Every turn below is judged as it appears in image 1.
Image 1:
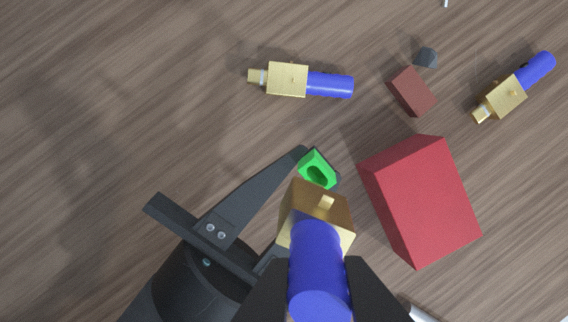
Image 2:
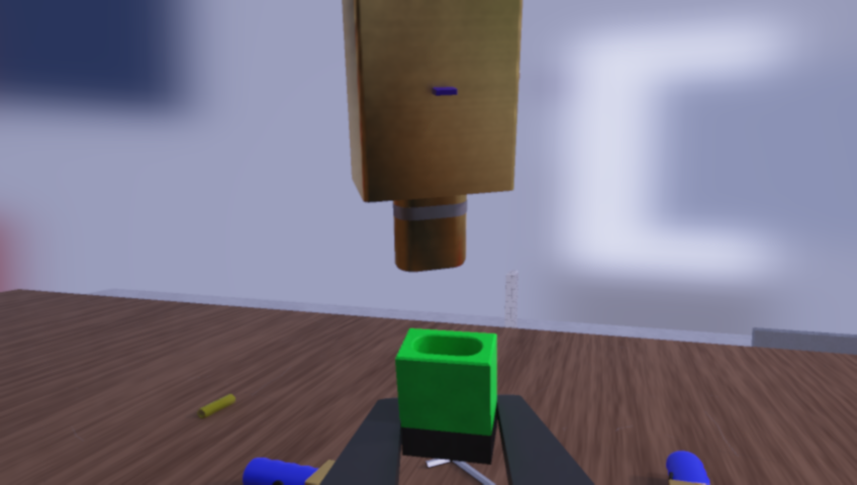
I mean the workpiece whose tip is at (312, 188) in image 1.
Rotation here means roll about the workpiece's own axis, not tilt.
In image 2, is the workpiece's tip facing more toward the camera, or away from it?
Away
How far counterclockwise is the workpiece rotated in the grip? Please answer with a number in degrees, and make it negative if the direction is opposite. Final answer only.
-27
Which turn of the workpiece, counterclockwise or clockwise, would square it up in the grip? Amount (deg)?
Counterclockwise, 27 degrees
